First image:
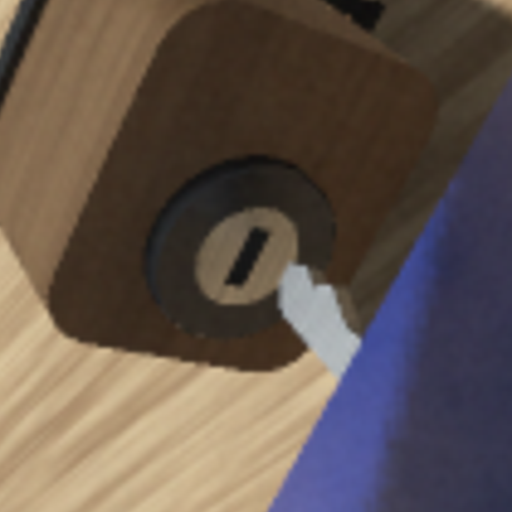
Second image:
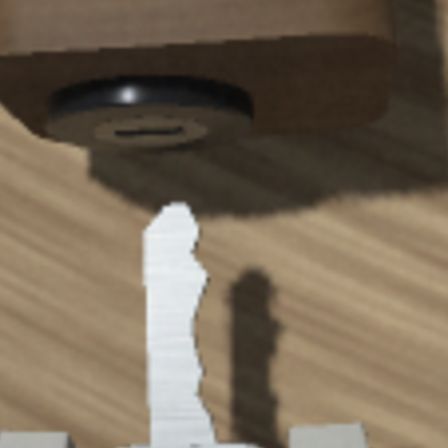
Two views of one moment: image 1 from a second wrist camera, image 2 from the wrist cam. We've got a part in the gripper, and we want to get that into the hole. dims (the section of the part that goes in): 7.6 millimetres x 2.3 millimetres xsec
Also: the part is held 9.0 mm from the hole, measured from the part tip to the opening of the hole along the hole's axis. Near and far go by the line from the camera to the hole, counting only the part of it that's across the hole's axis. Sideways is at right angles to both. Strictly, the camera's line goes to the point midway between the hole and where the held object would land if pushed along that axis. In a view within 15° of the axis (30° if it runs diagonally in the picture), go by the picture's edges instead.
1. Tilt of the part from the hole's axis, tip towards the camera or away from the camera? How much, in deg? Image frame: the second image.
0°

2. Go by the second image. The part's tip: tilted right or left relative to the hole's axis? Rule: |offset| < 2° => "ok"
ok
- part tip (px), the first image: (292, 273)
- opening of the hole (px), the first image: (247, 257)
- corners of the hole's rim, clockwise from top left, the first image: (252, 226), (272, 231), (243, 287), (223, 283)
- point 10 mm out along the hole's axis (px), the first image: (284, 299)
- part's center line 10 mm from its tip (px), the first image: (333, 319)
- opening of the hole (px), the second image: (150, 131)
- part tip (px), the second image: (177, 206)
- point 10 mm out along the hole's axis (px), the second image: (152, 215)
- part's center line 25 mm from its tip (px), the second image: (185, 424)
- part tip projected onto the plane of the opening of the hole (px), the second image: (175, 130)
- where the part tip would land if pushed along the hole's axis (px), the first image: (259, 236)
